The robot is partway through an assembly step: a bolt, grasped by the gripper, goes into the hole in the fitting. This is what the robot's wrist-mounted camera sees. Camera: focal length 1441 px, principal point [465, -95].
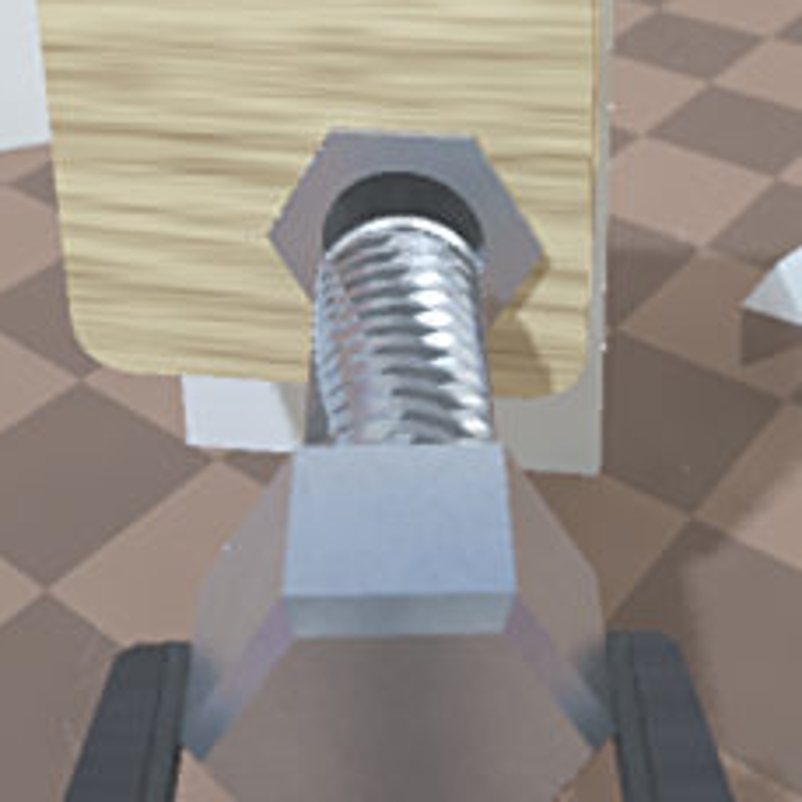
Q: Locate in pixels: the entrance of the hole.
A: [403, 244]

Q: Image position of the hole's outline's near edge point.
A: [422, 174]

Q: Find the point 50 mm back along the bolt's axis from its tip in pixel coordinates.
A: [399, 642]

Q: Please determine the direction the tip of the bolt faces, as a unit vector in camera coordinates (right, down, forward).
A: [-0.04, -0.39, 0.92]

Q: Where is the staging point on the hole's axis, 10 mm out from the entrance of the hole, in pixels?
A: [390, 290]

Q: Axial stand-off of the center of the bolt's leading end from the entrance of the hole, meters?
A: 0.008 m

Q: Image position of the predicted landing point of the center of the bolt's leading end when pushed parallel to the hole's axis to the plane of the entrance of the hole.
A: [409, 246]

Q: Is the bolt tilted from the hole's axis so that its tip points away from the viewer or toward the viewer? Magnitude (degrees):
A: toward, 1.4 degrees

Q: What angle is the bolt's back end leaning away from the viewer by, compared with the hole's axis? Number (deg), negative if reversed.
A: +1.4

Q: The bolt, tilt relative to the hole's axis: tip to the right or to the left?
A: left
